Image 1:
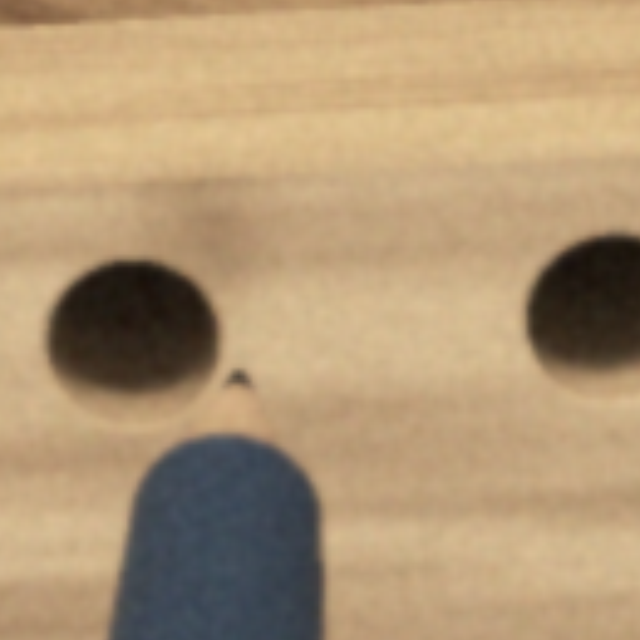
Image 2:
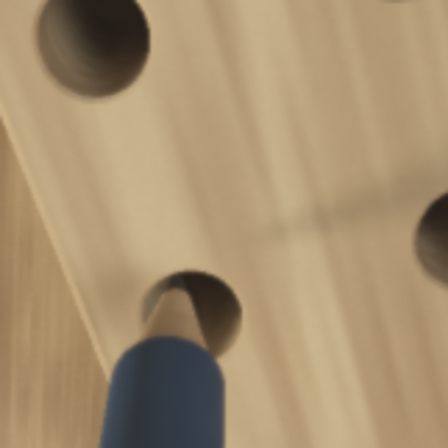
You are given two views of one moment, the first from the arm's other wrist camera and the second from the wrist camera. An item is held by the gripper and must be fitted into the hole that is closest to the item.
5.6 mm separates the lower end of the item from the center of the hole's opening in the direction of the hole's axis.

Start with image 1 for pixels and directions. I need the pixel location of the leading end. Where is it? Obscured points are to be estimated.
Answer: (239, 376)
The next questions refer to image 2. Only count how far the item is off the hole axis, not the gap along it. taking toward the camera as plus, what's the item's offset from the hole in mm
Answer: +7.9 mm
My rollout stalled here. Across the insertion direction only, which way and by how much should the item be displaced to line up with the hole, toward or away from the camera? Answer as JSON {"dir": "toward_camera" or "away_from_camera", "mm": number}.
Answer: {"dir": "away_from_camera", "mm": 7.9}
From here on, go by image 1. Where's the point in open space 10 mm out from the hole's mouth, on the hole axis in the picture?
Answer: (129, 390)
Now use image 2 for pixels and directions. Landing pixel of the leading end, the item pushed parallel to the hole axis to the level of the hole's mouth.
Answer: (179, 262)
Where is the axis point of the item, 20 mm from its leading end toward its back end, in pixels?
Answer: (170, 353)
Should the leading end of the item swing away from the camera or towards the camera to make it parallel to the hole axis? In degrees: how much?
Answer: 2.5° away
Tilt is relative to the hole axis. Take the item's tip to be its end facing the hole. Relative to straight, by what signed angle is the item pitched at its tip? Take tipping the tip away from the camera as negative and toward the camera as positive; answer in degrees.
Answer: +2.5°
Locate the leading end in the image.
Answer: (177, 279)
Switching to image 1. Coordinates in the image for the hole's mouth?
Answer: (133, 345)
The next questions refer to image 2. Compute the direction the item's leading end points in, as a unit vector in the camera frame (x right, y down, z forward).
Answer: [0.03, -0.59, 0.81]
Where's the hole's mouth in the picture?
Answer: (192, 319)
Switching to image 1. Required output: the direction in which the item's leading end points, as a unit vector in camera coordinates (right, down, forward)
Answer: [0.07, -0.22, 0.97]
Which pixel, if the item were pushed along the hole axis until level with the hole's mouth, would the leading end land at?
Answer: (238, 351)
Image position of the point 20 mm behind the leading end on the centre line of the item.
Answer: (230, 477)
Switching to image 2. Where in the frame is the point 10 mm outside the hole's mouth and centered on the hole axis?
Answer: (189, 352)
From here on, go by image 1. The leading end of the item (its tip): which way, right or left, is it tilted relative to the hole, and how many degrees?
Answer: Right, 2.5°
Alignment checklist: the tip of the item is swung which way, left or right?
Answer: right
